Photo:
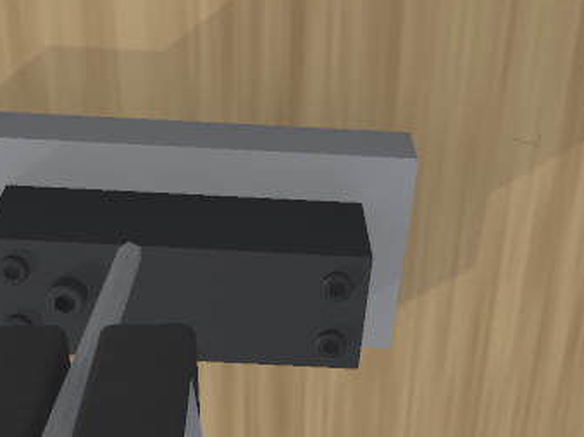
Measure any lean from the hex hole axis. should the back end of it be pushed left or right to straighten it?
right
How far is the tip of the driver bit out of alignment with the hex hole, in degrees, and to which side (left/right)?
2.7 degrees, right
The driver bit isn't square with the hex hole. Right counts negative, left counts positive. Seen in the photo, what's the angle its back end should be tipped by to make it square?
-2.7°
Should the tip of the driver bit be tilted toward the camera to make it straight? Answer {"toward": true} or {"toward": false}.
{"toward": true}
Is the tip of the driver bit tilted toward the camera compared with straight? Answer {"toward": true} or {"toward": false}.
{"toward": false}
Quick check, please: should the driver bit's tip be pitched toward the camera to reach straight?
Yes
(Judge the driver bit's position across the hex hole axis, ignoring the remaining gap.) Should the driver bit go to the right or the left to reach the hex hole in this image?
The left
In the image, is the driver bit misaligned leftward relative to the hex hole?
No
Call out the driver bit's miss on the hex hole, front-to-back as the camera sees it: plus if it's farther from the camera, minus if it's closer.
-22 mm
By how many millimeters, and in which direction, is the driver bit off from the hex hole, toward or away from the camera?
22 mm toward the camera
